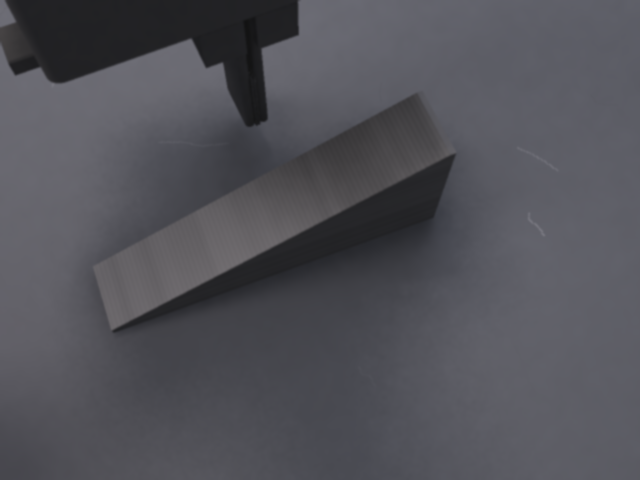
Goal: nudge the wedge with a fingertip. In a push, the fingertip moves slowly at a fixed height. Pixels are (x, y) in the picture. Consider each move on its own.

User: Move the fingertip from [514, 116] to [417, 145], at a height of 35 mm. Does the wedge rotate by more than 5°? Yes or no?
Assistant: No

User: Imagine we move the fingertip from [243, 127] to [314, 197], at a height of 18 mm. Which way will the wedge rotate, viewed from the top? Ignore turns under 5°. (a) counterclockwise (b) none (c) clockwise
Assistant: b

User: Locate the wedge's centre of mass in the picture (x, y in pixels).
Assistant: [313, 207]

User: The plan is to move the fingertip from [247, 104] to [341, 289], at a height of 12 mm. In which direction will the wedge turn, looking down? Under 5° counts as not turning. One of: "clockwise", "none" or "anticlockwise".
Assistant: anticlockwise

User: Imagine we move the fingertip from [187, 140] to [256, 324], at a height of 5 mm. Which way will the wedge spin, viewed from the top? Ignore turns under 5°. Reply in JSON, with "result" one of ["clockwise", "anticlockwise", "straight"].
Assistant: {"result": "anticlockwise"}

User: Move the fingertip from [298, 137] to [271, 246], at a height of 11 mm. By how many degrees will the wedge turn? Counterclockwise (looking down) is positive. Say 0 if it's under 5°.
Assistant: 25

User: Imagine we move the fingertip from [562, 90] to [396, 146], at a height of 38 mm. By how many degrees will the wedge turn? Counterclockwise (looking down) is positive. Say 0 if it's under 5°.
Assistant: 0

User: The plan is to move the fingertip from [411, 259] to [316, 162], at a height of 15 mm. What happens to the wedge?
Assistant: It slides, and turns counterclockwise by about 35° (seen from above).

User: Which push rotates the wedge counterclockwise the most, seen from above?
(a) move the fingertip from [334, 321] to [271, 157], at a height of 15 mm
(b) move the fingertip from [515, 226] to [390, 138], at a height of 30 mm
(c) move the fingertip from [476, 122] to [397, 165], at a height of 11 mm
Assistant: (b)

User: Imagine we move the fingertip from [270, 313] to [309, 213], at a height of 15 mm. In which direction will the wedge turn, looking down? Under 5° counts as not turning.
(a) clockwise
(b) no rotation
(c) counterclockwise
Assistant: a

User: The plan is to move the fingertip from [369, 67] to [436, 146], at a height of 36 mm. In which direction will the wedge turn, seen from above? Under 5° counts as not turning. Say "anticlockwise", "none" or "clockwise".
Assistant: clockwise

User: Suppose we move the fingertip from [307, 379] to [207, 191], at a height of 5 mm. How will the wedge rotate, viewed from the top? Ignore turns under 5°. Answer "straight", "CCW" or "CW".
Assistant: CW

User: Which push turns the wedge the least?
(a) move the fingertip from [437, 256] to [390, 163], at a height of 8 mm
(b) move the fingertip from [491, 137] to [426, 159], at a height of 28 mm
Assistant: (b)
